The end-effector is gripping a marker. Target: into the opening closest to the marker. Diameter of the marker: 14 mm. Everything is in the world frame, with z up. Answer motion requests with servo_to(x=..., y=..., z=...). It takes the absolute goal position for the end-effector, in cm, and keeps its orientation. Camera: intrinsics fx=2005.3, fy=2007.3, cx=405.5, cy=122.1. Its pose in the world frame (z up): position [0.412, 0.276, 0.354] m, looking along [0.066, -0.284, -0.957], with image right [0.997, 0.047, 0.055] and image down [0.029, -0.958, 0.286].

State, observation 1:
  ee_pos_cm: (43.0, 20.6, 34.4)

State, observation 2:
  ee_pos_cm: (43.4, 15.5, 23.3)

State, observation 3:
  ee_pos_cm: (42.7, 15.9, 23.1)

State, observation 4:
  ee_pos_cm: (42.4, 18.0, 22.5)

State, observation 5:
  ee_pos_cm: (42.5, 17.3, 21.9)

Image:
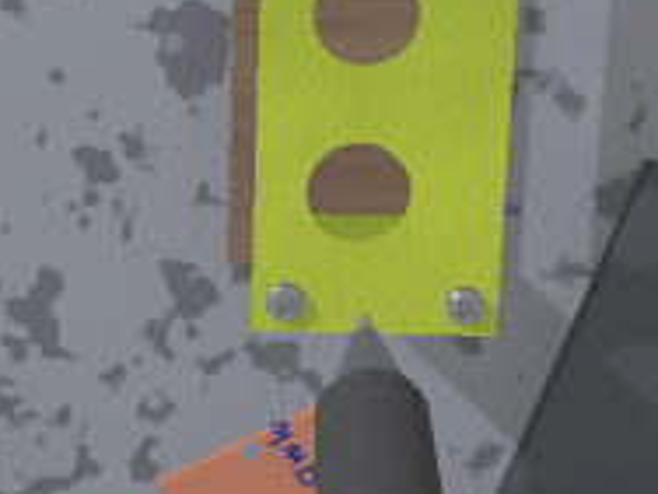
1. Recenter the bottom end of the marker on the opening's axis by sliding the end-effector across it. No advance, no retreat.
servo_to(x=42.6, y=17.3, z=21.9)
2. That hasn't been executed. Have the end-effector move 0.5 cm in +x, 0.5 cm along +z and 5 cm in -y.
servo_to(x=43.0, y=12.3, z=22.4)
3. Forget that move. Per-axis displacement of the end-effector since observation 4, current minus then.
(0.1, -0.7, -0.6)
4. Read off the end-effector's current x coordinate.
42.5 cm
